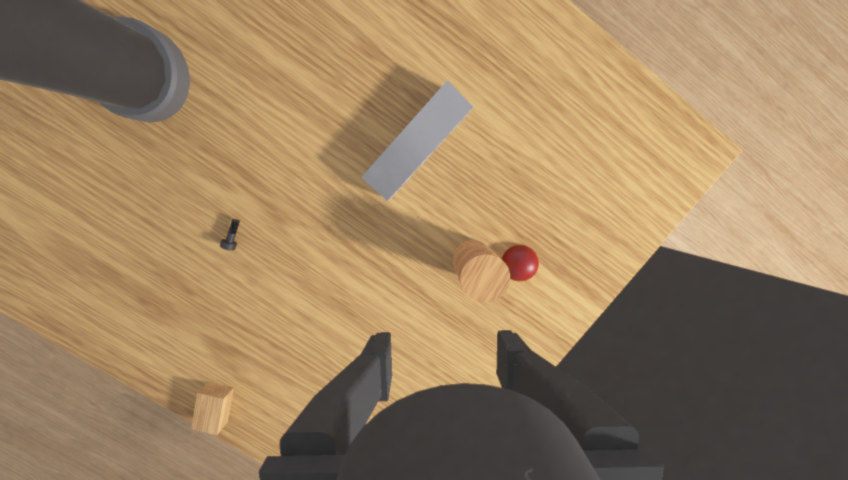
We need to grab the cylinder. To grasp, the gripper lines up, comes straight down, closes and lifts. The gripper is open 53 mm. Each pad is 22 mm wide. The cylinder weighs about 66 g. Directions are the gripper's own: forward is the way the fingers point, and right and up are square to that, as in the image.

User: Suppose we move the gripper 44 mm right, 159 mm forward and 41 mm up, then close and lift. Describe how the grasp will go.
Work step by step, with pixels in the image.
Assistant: Open fingertips: (451, 228) and (506, 227)
Their height above the table: 38 mm
Way in: clear.
Between the pads: nothing. They close 8 mm to the side of it.
Answer: The fingers miss it, and close on air.

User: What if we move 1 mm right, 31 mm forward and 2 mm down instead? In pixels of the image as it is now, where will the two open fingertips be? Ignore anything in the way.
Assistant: (397, 330) and (485, 329)

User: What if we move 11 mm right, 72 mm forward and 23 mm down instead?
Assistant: (415, 331) and (487, 330)

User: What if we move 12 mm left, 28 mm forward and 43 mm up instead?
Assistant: (372, 258) and (465, 257)

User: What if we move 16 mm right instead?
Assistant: (423, 353) and (527, 352)
